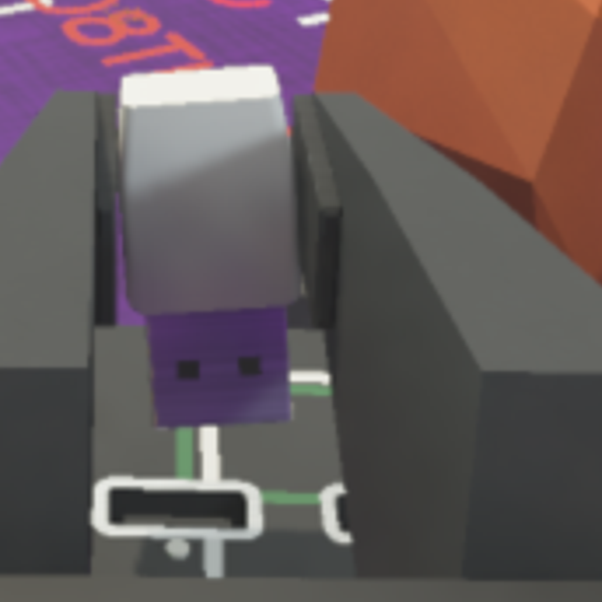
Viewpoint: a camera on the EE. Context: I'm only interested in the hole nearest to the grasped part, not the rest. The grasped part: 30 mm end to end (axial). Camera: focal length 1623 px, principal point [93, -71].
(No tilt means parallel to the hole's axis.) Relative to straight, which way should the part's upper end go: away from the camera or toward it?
Its upper end should go toward the camera.
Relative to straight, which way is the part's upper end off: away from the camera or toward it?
Its upper end is off away from the camera.
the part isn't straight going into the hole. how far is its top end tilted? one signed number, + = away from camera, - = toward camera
+5°
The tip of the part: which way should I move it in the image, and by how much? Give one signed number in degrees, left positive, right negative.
5°
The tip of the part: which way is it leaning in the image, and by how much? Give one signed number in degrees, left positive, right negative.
-5°
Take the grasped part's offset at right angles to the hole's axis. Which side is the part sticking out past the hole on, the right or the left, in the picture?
right
